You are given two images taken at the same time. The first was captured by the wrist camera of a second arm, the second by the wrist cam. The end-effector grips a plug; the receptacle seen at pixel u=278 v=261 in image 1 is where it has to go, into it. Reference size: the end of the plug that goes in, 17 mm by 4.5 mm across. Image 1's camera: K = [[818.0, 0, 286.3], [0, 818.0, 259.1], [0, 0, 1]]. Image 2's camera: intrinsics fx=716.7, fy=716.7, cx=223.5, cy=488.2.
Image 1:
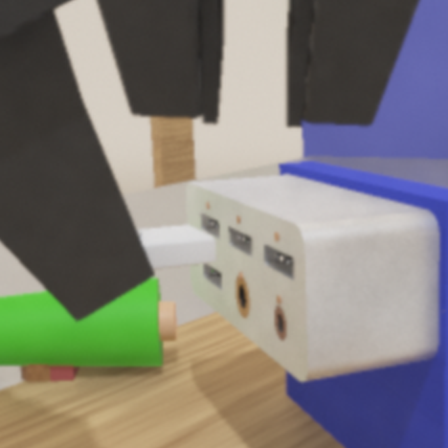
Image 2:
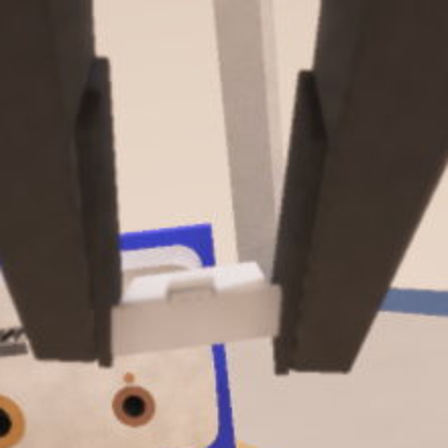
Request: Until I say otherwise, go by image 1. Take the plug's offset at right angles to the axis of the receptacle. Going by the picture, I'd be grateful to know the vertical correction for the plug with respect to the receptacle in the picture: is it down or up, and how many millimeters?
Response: Down, 5 mm

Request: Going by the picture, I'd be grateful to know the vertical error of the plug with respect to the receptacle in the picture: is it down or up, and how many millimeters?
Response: Up, 5 mm

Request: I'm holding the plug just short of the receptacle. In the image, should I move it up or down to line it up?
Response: down

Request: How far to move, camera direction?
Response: 16 mm away from the camera.
